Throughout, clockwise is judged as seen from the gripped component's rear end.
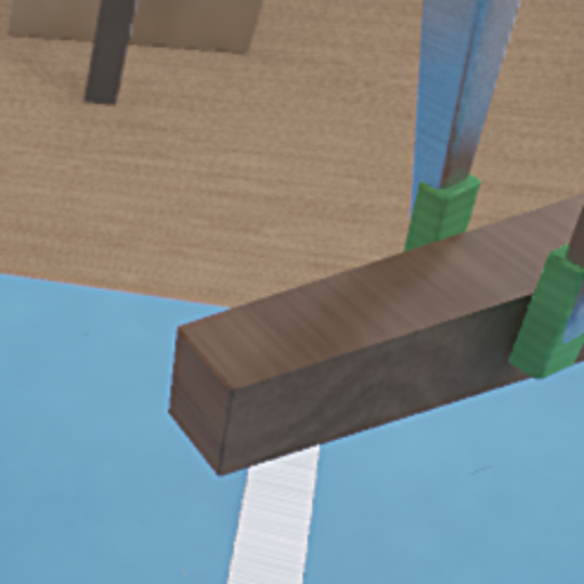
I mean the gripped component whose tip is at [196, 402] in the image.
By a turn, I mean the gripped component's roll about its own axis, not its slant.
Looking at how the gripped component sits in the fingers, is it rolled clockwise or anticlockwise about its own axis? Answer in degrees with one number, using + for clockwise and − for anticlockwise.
0.5
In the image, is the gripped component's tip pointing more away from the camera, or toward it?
Toward
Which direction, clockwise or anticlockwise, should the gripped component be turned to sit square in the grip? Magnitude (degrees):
Anticlockwise, 0.5 deg
